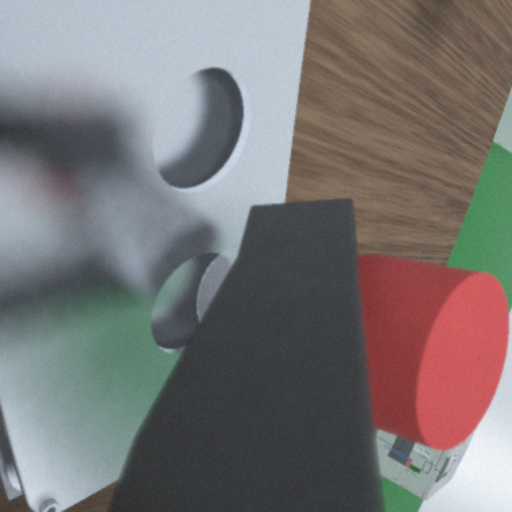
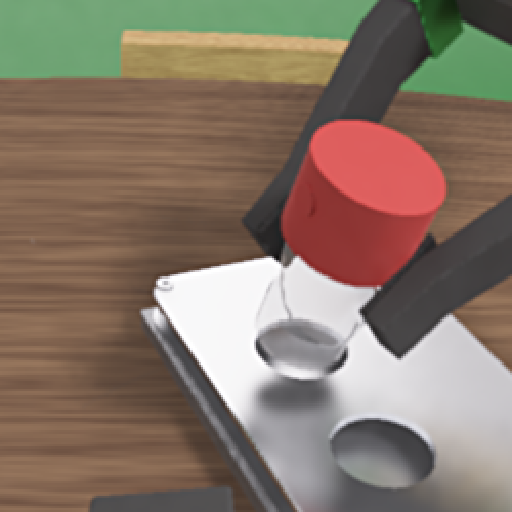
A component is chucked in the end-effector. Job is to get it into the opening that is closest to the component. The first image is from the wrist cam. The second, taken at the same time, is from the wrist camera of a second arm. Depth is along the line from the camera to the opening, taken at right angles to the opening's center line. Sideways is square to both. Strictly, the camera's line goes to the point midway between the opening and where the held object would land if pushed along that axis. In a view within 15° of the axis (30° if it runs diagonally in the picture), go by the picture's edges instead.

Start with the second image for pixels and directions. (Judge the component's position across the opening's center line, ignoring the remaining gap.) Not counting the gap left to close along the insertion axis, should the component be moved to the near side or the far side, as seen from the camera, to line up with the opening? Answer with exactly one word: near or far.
far
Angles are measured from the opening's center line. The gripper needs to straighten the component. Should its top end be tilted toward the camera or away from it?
away
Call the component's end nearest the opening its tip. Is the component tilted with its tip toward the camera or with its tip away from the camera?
It's tilted 11° with its tip away from the camera.
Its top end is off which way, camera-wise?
Toward the camera.
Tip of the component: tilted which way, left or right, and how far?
12° to the left
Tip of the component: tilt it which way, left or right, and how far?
12° to the right
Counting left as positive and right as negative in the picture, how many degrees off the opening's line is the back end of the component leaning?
-12°
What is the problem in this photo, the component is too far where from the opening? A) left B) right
A
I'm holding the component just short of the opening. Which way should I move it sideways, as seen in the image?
Right.
